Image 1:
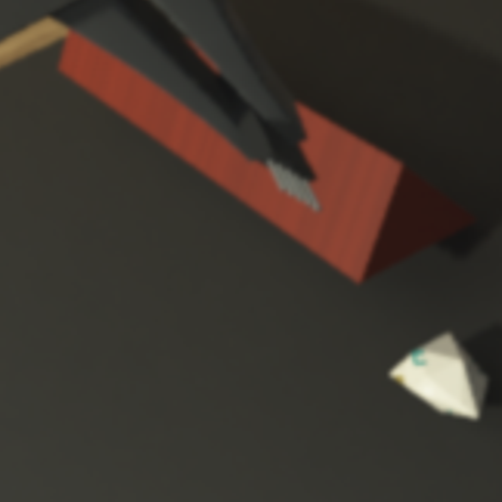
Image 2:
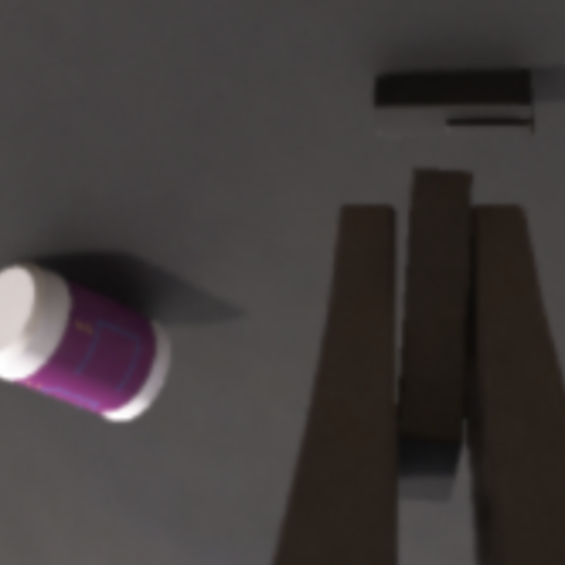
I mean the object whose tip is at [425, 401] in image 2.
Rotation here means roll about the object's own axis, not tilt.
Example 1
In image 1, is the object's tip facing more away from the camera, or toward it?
Toward
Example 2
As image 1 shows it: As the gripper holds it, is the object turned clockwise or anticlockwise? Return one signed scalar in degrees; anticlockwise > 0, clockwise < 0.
4
